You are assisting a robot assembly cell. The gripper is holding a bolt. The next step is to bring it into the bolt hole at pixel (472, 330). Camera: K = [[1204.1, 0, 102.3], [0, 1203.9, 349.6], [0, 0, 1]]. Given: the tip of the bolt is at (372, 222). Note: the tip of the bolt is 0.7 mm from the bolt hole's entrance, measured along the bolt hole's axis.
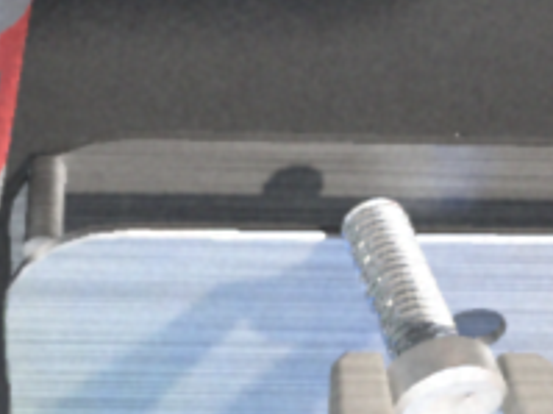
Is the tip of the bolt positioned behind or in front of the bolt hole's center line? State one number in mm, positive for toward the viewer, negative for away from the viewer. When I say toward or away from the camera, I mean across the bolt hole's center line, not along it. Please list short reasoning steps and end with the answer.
Tip at (372, 222), bolt hole at (472, 330)
Gap along the axis ≈ 0.7 mm
Pushed straight in, it lands at (371, 218)
Its miss has a component of 131.2 px toward the viewer
Scale that way ≈ 5.06 px/mm
Offset = 131.2 / 5.06 = 25.9 mm
So: 25.9

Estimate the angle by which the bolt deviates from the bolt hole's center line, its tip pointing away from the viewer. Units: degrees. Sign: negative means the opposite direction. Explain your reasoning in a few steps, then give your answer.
If it were straight, the bolt would be seen about 46° from end-on
It's seen about 46° from end-on
Its rear end leans 46 - 46 = 0°
So: 0

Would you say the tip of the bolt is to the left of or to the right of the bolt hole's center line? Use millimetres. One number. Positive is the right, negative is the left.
-9.2

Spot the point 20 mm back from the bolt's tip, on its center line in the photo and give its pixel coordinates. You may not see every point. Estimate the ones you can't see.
(422, 342)

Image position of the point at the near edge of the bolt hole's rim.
(468, 309)

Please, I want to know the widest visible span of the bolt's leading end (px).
65

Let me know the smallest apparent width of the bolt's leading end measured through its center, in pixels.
43

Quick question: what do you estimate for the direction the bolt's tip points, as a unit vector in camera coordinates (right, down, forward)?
[-0.13, -0.74, 0.66]

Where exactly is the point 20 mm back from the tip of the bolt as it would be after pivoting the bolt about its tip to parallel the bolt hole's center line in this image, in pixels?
(396, 349)
